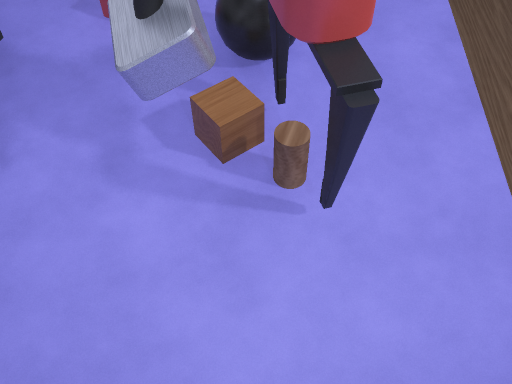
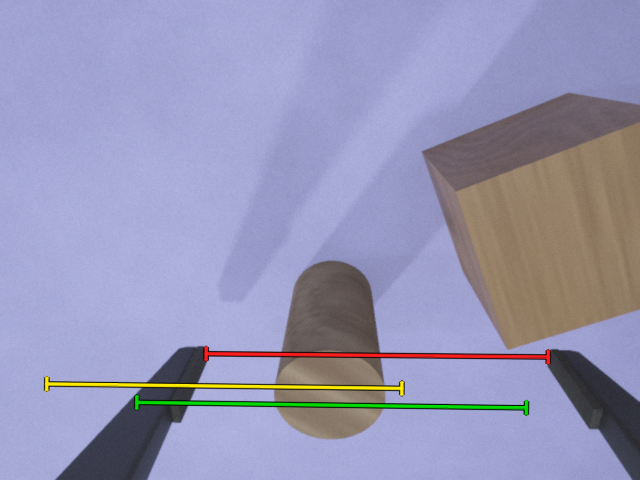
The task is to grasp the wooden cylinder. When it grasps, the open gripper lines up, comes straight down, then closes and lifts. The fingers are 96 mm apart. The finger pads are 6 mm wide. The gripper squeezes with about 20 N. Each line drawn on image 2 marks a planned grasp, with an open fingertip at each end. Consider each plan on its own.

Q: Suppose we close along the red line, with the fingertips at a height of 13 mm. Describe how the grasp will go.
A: A finger catches its edge, and pushes it aside.

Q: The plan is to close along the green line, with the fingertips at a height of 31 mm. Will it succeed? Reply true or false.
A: false
